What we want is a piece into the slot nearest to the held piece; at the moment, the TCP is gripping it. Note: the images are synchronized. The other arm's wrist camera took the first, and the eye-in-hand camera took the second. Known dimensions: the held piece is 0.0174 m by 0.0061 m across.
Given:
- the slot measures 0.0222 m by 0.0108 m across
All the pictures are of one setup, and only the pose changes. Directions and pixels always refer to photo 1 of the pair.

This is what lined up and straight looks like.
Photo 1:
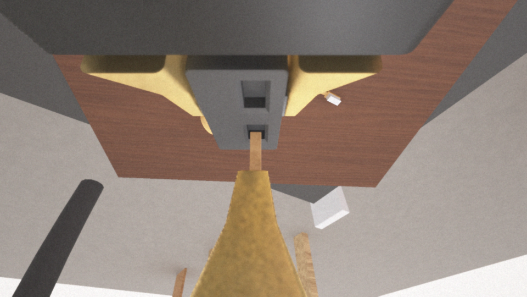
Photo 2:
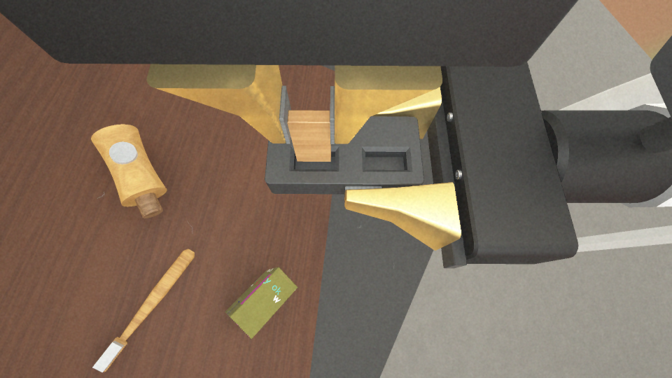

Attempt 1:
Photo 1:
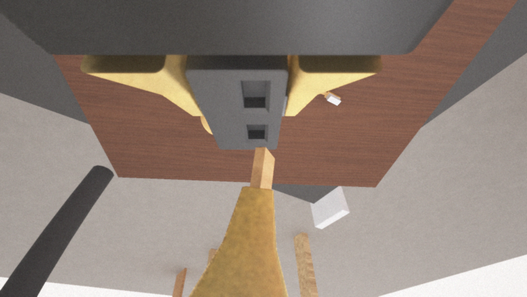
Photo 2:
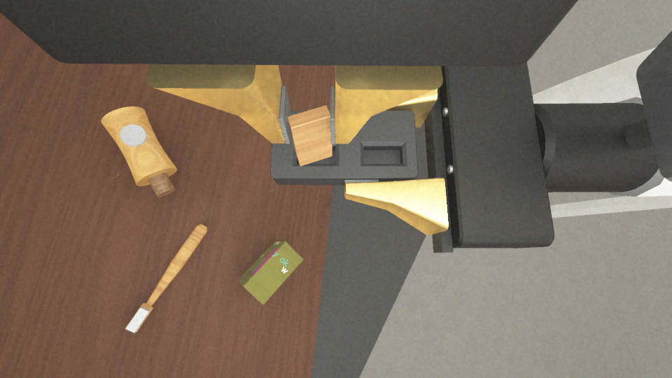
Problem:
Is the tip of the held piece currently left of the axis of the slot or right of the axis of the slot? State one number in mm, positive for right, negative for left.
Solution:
6.0
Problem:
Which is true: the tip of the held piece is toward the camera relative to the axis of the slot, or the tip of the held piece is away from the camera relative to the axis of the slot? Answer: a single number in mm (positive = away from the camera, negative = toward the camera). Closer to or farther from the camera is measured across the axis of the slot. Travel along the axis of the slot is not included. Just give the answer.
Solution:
-0.3
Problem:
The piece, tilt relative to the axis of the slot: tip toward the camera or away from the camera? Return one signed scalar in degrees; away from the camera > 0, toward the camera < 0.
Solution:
1
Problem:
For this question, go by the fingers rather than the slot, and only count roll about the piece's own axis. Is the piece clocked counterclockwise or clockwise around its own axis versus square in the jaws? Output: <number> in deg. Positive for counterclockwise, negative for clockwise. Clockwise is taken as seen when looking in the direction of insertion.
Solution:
20
